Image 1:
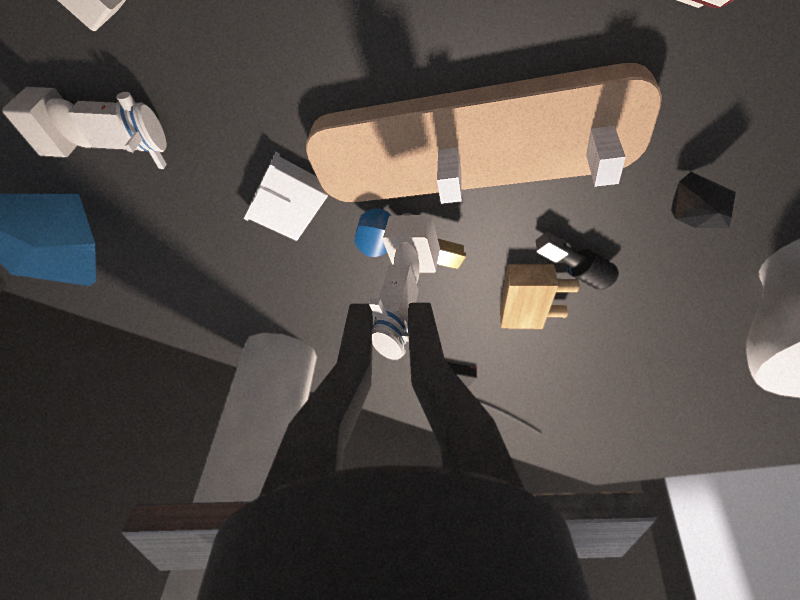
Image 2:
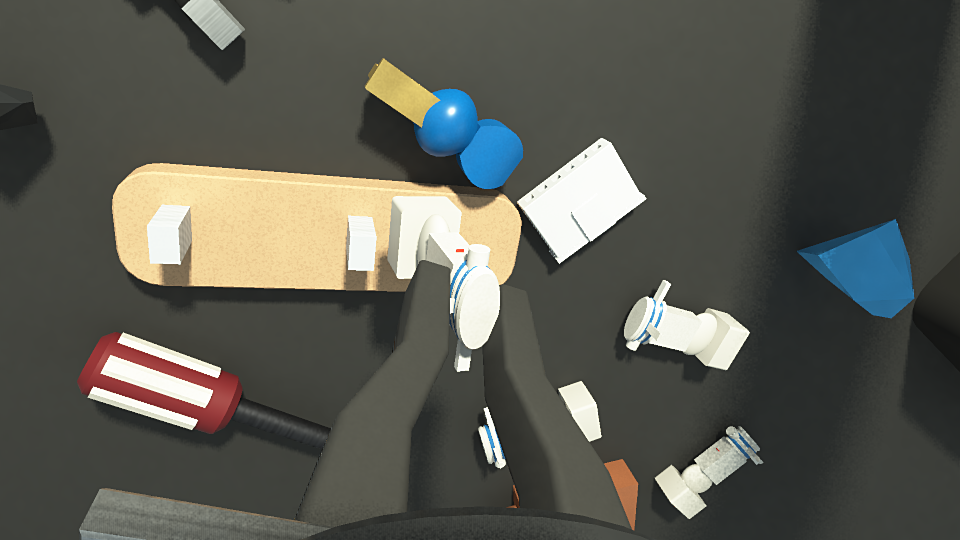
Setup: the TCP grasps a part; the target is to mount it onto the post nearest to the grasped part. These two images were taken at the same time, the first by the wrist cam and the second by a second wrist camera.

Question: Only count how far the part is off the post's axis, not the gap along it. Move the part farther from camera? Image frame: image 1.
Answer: No

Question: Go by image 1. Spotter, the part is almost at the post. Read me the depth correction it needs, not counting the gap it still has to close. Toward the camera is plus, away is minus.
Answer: +15.0 mm

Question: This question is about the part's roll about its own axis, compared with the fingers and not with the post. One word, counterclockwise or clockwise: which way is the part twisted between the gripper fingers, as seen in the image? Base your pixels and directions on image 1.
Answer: counterclockwise

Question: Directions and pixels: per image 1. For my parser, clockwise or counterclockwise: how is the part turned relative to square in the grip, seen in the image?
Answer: counterclockwise

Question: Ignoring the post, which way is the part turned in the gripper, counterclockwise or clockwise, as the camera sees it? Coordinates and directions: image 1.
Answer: It's turned counterclockwise in the gripper.

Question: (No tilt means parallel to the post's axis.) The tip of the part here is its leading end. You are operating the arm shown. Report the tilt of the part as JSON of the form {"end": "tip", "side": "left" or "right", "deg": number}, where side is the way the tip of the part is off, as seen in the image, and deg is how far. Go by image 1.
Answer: {"end": "tip", "side": "right", "deg": 7}

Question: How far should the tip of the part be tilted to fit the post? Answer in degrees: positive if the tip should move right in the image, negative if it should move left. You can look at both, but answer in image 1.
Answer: -7°

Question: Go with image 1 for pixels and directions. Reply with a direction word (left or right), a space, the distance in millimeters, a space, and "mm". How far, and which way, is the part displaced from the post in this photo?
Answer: left 12.2 mm

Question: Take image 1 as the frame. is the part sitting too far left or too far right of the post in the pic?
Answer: too far left

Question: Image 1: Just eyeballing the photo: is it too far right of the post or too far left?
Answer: It's too far left.

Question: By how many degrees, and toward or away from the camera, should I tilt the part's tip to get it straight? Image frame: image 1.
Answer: 2 degrees, away from the camera.

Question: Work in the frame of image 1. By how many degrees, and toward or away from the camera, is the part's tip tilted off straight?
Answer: 2 degrees, toward the camera.
